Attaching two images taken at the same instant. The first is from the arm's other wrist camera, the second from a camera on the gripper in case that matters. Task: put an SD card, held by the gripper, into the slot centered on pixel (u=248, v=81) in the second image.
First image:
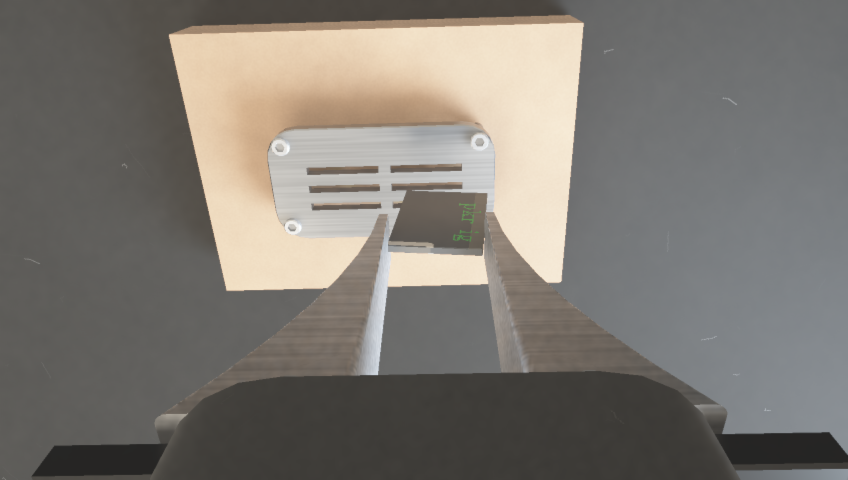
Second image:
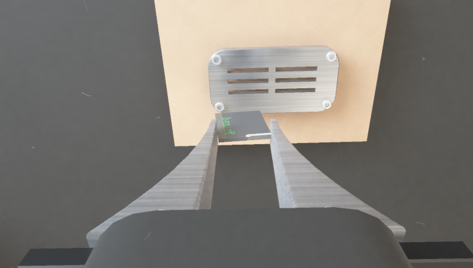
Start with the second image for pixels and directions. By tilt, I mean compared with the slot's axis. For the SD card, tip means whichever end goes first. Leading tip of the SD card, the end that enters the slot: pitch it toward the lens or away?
Toward the lens

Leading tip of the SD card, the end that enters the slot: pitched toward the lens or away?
Away

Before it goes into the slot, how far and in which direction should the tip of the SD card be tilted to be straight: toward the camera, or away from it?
3° toward the camera

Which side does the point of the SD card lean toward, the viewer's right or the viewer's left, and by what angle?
The viewer's left, 7°

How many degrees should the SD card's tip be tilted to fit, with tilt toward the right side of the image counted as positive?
7°

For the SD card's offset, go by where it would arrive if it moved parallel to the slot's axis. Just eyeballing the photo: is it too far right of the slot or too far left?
It's too far left.

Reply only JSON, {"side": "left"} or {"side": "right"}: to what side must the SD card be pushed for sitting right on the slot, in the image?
{"side": "right"}

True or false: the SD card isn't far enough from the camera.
False

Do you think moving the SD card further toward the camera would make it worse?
No
